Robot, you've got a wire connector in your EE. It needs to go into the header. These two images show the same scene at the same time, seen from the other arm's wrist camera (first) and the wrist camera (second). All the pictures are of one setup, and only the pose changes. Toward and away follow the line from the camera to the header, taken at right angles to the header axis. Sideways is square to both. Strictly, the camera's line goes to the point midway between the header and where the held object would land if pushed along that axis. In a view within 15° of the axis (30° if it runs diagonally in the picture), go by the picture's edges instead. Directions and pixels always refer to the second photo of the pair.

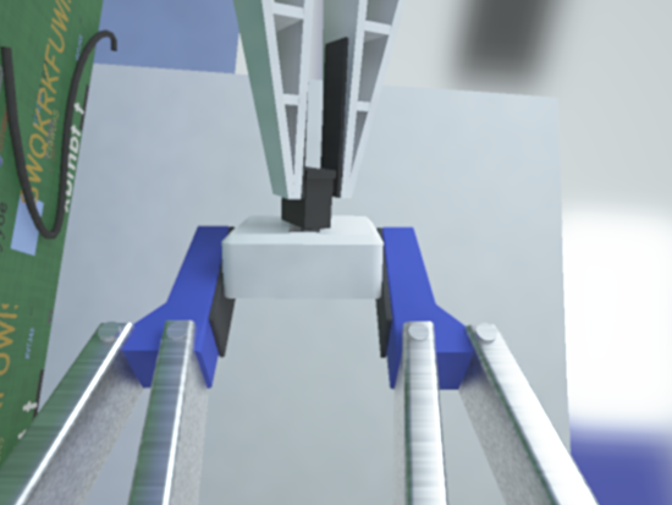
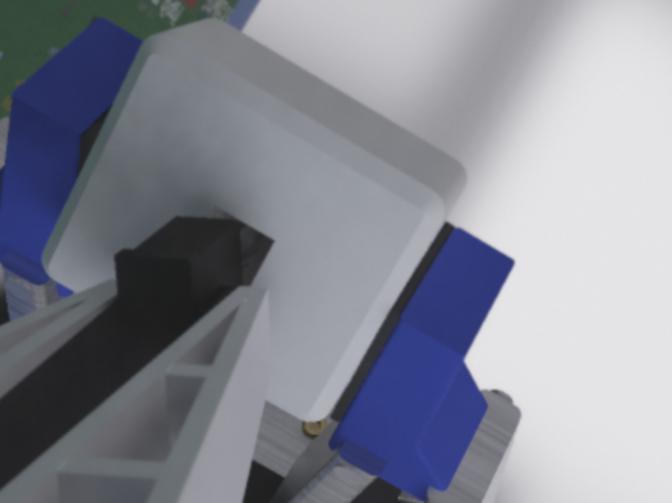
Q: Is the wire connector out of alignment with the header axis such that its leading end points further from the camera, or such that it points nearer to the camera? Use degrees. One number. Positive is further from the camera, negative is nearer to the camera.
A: +0.5
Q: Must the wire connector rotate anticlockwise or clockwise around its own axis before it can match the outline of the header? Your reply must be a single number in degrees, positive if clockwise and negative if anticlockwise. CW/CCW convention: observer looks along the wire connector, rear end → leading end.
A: +28.3
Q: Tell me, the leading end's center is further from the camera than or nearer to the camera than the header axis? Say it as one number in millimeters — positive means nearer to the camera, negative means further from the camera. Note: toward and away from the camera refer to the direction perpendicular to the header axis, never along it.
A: 0.0

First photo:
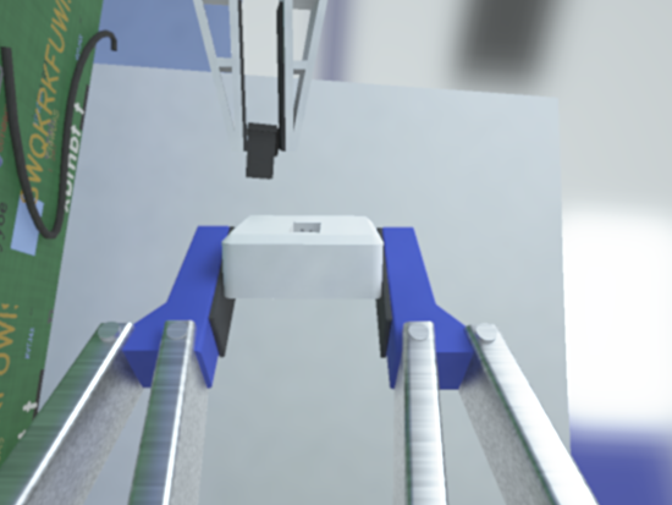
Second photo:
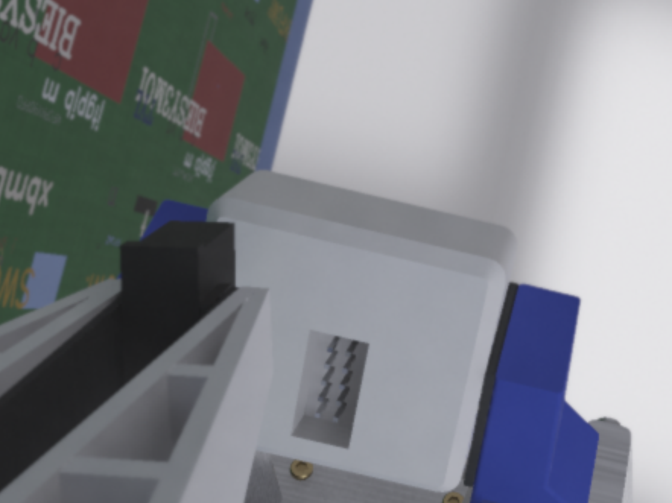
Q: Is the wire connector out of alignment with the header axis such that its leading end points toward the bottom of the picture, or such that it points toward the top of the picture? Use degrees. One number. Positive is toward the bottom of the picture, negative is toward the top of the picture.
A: +4.3
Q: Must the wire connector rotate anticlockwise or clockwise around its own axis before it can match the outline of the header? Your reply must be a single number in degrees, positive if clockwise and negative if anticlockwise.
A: +10.7
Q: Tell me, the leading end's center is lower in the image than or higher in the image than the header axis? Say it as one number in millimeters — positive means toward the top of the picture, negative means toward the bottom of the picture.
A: +19.6
